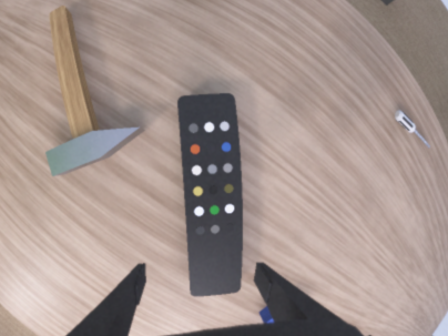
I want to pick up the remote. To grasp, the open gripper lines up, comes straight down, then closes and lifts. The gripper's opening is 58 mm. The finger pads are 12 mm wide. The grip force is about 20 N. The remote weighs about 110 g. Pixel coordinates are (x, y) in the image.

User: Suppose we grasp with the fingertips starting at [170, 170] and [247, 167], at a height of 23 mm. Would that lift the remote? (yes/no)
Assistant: no
